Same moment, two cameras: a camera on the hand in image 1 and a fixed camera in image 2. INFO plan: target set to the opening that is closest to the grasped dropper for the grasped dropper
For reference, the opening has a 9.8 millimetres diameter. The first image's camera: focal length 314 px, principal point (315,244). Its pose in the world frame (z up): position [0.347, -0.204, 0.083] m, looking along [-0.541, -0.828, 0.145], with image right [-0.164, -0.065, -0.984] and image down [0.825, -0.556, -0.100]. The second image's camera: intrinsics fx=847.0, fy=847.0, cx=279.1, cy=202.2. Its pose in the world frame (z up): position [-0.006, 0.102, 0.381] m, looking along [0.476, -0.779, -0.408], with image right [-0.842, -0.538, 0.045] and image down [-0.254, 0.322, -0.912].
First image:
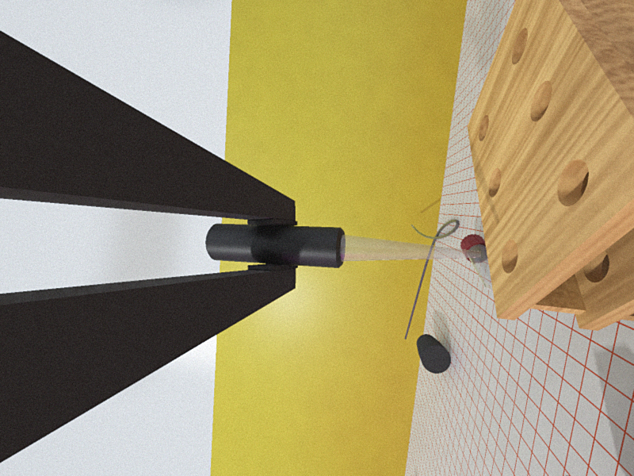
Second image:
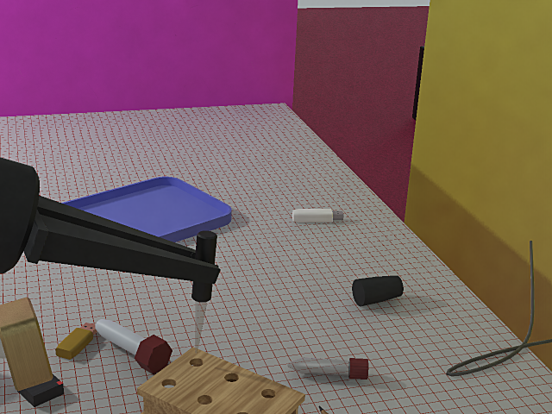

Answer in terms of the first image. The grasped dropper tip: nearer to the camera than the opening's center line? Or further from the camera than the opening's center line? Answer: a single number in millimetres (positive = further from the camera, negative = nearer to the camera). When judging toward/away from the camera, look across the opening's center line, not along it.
-0.2
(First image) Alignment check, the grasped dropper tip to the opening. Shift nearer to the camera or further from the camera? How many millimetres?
further, 0.2 mm
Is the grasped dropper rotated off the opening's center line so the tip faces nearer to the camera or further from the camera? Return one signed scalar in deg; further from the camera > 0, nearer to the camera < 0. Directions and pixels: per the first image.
-6
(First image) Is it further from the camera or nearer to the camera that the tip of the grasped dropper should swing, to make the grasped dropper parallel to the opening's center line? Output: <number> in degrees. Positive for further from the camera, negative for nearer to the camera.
6
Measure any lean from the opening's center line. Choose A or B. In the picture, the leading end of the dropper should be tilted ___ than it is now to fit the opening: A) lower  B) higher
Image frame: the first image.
A
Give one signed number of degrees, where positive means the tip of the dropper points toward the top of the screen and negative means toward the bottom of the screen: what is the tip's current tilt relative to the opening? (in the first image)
3
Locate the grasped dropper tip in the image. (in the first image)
(480,254)
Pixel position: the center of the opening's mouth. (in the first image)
(509,256)
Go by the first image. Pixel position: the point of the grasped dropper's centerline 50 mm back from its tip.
(315,246)
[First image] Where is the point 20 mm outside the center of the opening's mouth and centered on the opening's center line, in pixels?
(437,249)
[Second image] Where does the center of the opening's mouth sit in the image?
(196,362)
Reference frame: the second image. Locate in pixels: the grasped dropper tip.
(196,352)
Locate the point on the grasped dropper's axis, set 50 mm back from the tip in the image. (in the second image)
(202,286)
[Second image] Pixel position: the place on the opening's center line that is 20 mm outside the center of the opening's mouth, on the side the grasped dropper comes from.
(196,337)
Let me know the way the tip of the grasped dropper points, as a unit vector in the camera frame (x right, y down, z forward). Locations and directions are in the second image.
[-0.11, 0.94, 0.32]
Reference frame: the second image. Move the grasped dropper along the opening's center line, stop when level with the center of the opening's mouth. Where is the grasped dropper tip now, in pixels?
(196,362)
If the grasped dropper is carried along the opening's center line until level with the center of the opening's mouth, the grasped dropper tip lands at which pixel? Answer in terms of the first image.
(509,257)
